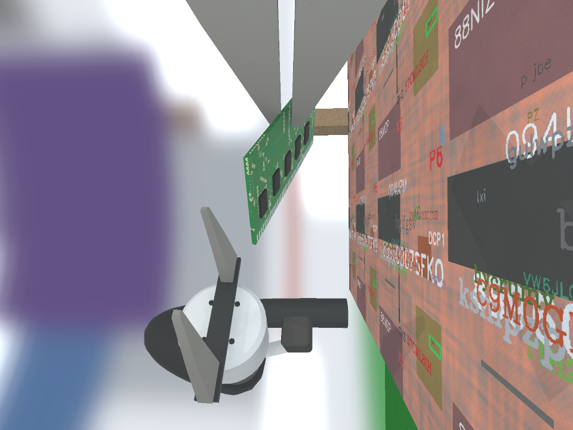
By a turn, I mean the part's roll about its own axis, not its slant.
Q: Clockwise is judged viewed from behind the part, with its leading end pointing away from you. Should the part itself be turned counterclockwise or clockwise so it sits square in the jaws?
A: Counterclockwise
